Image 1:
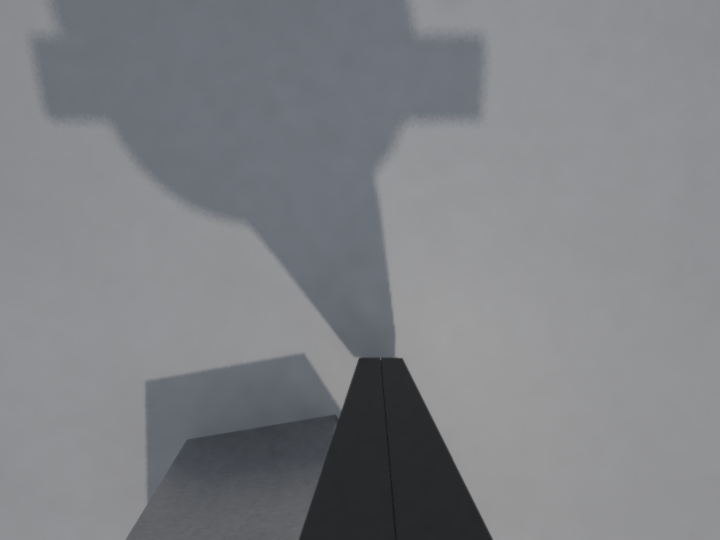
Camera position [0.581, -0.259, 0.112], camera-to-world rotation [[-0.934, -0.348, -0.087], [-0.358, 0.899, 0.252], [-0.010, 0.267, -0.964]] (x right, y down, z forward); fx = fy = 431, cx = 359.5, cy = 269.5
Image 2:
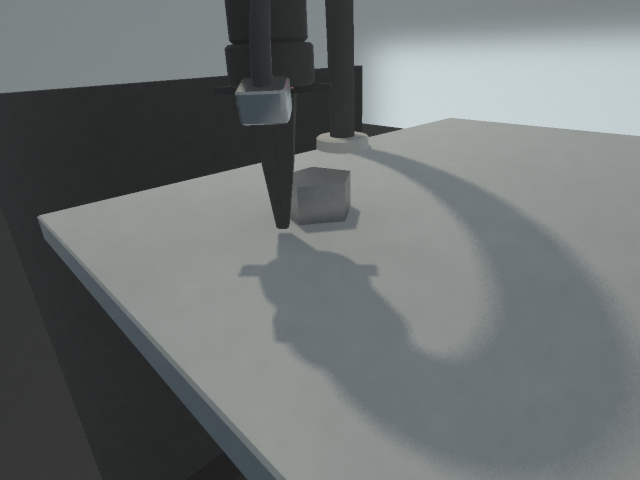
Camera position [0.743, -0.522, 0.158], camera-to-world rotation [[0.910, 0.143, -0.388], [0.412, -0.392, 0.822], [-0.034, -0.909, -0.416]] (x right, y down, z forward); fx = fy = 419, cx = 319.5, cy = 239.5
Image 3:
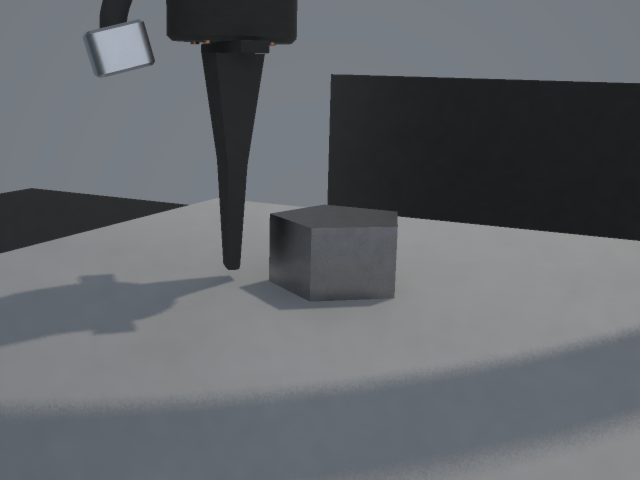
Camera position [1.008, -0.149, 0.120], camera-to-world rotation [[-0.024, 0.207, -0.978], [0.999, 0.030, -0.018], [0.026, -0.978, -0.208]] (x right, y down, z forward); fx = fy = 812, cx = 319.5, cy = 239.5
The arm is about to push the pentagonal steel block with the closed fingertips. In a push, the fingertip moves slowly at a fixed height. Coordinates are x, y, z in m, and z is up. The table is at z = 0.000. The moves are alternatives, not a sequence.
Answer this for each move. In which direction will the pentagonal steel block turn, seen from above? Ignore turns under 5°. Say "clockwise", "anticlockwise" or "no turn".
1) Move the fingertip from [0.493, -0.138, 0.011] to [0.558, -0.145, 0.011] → no turn
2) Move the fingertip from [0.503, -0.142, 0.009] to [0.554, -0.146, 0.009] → no turn
